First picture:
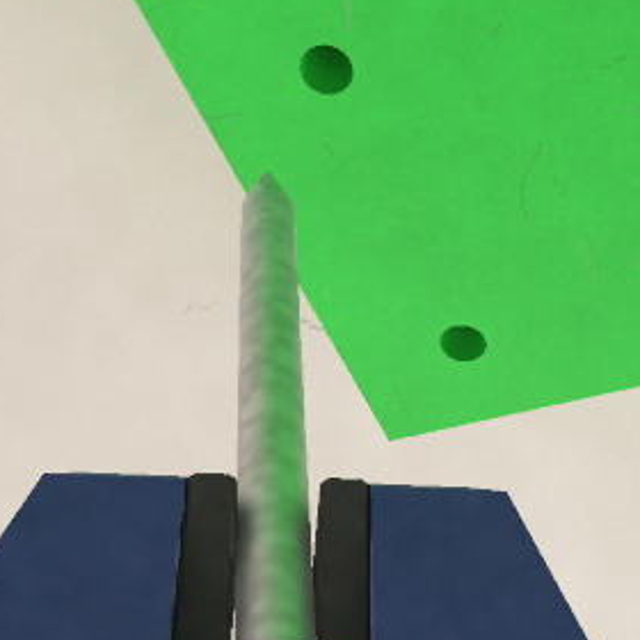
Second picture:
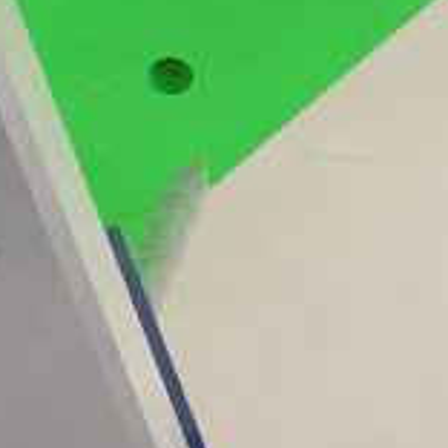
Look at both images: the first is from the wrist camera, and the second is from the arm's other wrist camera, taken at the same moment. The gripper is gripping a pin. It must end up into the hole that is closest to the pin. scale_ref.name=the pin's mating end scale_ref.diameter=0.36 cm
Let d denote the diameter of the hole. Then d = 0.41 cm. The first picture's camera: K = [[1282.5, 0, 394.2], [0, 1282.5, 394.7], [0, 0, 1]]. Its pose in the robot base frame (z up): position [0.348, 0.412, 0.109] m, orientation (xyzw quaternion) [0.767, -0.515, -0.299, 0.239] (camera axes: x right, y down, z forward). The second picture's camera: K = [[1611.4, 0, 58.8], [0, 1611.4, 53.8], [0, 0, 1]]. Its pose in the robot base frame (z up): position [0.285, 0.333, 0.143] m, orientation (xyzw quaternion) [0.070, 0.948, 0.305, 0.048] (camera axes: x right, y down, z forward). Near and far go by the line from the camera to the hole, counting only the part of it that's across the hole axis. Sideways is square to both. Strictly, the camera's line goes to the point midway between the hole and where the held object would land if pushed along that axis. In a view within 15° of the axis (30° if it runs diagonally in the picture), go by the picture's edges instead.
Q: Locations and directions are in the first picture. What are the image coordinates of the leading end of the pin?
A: (267, 173)

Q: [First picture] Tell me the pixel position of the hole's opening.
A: (326, 70)

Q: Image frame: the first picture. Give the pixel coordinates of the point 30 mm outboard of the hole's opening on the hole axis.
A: (229, 315)

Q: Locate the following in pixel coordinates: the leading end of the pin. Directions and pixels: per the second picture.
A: (200, 160)

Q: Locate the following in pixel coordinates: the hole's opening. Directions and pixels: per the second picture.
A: (170, 76)

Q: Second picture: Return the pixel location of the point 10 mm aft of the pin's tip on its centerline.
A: (176, 214)

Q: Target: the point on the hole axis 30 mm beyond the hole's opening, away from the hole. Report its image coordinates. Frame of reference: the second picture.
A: (152, 298)

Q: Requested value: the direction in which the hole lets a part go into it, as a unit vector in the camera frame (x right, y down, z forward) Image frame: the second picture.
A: [0.10, -0.55, 0.83]

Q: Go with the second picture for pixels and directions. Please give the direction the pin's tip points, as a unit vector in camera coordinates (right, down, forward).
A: [0.27, -0.38, 0.89]

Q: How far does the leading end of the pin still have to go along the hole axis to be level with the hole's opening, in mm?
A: 11.1 mm

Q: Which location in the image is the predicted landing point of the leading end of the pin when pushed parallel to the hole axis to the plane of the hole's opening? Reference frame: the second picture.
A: (204, 86)

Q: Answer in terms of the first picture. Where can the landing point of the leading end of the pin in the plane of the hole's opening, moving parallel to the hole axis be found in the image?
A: (299, 95)

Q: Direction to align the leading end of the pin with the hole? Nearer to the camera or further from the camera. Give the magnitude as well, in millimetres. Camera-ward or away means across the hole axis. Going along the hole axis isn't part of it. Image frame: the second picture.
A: 0.9 mm nearer

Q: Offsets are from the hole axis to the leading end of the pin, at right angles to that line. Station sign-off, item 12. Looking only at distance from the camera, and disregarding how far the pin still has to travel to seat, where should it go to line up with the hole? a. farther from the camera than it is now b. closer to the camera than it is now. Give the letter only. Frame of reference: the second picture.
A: b

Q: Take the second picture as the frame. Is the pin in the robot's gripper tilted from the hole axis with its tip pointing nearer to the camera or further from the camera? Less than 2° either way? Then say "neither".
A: further

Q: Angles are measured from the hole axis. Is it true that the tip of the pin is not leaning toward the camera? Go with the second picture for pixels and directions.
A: Yes

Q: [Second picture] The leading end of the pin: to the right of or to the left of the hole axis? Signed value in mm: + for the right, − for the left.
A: 3.1

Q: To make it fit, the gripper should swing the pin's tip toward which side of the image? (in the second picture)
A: Left

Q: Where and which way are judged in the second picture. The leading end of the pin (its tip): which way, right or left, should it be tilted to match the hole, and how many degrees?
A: Left, 10°
